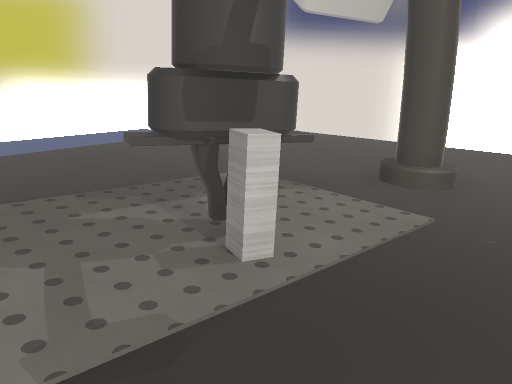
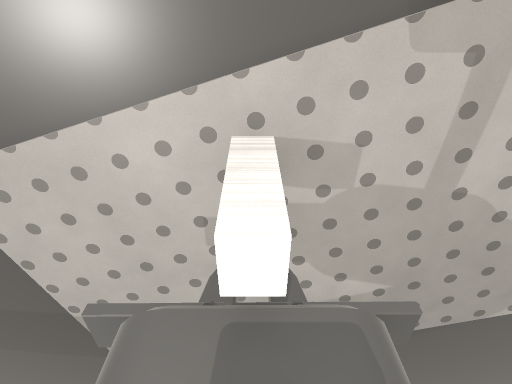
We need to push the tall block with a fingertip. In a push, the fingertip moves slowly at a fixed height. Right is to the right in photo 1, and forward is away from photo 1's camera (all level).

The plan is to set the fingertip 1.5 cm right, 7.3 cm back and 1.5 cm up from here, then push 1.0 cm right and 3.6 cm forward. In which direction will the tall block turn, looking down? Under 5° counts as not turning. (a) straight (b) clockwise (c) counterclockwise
c

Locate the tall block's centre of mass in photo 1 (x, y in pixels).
(251, 193)
